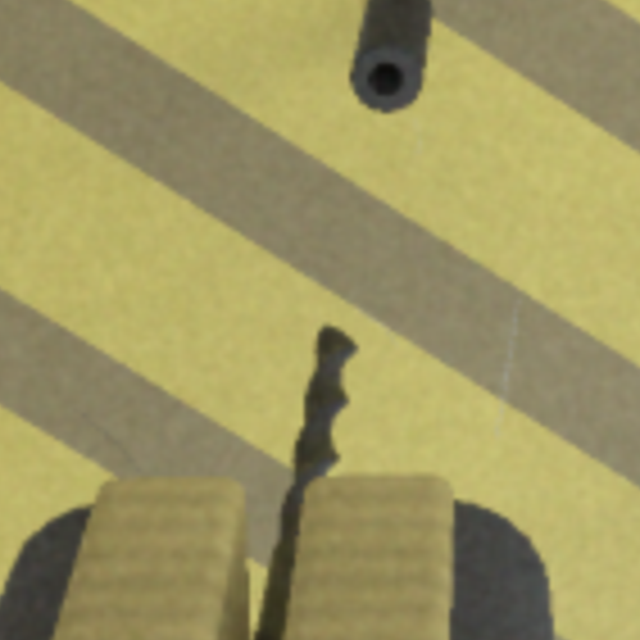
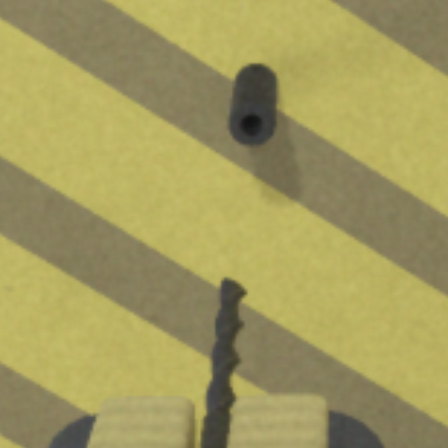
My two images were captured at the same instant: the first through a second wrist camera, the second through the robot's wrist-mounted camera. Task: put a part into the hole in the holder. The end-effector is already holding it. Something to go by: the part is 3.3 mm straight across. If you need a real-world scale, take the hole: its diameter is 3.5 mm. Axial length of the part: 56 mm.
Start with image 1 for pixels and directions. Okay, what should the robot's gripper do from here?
It's lined up and straight, so push it straight in.

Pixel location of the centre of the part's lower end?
[338, 338]

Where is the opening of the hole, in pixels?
[386, 79]

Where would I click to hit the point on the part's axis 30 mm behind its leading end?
[299, 548]

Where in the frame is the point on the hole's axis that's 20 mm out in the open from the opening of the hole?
[372, 155]

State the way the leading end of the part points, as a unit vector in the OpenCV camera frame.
[0.02, -0.27, 0.96]

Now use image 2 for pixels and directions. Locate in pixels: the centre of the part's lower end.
[233, 286]

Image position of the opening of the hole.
[251, 125]

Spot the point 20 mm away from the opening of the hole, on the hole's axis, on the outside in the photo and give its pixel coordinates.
[246, 172]

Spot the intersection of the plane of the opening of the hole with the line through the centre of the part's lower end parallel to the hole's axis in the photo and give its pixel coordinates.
[251, 125]

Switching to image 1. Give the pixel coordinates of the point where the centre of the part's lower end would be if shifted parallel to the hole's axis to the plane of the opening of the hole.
[387, 79]
